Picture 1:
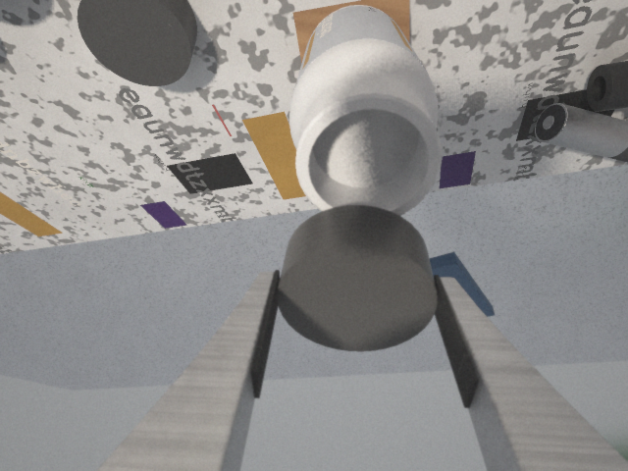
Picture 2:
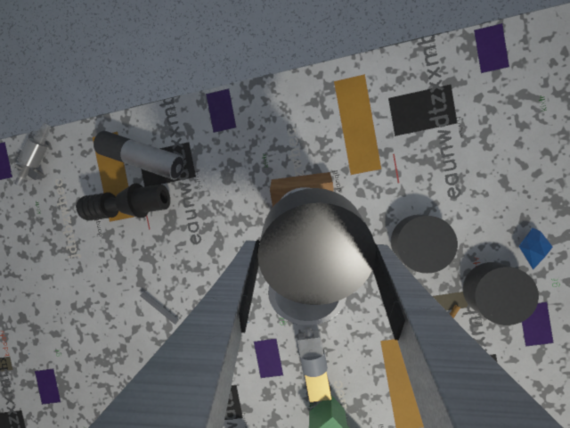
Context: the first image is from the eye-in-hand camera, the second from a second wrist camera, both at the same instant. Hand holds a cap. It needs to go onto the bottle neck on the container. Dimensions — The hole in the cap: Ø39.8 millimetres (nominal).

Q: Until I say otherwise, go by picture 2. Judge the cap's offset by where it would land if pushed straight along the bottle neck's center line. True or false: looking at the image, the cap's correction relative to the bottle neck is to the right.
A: False
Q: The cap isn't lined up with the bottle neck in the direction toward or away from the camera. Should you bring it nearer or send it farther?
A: Farther
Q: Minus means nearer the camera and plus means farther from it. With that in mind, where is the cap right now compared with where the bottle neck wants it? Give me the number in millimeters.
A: -32.3 mm
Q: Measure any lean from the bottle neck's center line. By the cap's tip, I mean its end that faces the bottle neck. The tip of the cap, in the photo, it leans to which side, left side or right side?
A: left
